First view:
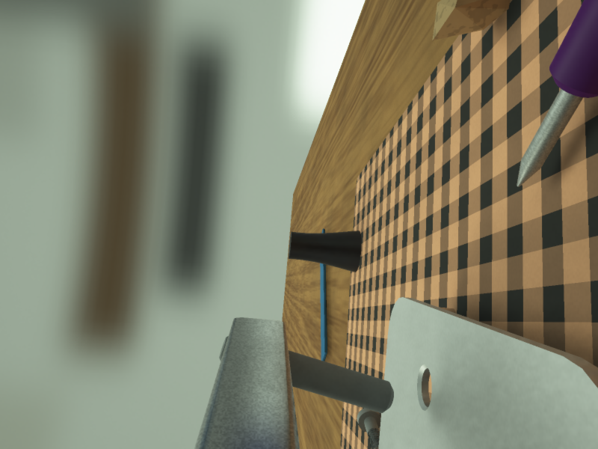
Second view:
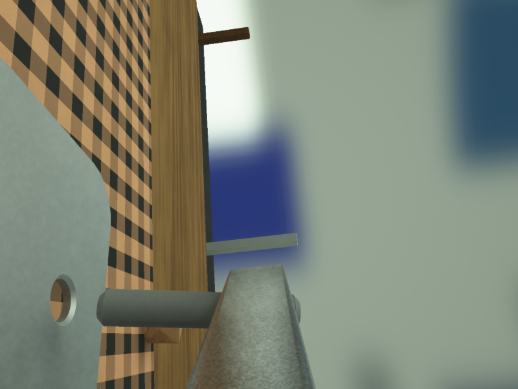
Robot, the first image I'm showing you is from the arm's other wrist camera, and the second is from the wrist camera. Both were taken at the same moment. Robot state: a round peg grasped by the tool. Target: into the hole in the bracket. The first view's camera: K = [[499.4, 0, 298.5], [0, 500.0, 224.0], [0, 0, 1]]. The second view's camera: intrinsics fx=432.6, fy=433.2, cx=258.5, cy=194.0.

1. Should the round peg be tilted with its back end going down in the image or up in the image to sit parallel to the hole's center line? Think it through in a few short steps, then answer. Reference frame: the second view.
Tip at (99, 307)
30 mm back along its center line: (238, 310)
If it were straight, that would be at (236, 292)
The difference has a component of 19.0 px down in the image
At about 4.72 px/mm, that's 19.0 / 4.72 = 4.0 mm
Its back end leans asin(4.0 / 30) = 8° that way, so its tip points up in the image
Final answer: Up

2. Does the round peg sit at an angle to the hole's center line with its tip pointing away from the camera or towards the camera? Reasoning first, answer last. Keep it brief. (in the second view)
If it were straight, the round peg would be seen about 65° from end-on
It's seen about 77° from end-on
Its back end leans 77 - 65 = 12° away from the camera, so its tip points towards the camera
Final answer: Towards

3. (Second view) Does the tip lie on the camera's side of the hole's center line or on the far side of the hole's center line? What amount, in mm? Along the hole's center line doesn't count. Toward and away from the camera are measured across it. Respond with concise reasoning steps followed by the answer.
The second view: tip at (99, 307), hole at (64, 299)
The first view: tip at (389, 398), hole at (424, 387)
Let g be the gap along the axis, d the offset away from the second view's camera, and s the offset downward in the second view
s ≈ 2.4 mm
In the second view it looks 7.0 mm out along the axis: 0.88 g + 0.48 d - 0.01 s = 7.0
In the first view it looks 3.3 mm across the axis (down is positive): -1.0 d - 0.02 s = 3.3
Solving: g = 9.8 mm, d = -3.3 mm
Final answer: Camera's side, 3.3 mm

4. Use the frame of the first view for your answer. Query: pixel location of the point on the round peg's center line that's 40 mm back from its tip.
(237, 352)

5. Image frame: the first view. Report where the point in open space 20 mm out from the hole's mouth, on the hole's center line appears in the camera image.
(347, 381)

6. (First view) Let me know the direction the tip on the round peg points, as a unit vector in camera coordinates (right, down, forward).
[0.94, 0.32, 0.13]

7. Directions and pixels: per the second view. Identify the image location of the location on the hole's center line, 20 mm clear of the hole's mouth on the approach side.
(150, 290)

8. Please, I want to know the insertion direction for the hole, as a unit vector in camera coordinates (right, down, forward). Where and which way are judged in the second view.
[-0.99, 0.12, 0.06]

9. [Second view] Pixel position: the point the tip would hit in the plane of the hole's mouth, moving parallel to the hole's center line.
(56, 311)

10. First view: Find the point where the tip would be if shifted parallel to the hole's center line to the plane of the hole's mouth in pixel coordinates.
(427, 401)
